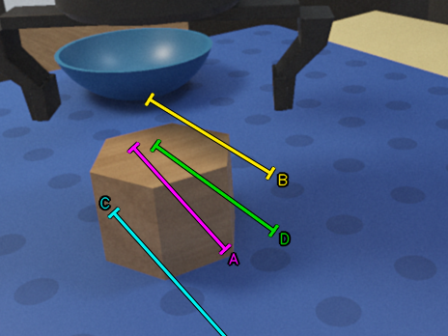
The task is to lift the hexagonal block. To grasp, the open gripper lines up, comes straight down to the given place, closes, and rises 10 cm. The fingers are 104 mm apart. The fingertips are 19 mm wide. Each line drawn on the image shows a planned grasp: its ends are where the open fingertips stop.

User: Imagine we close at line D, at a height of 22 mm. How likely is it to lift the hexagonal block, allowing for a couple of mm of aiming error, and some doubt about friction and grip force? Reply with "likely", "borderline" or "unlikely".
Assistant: likely
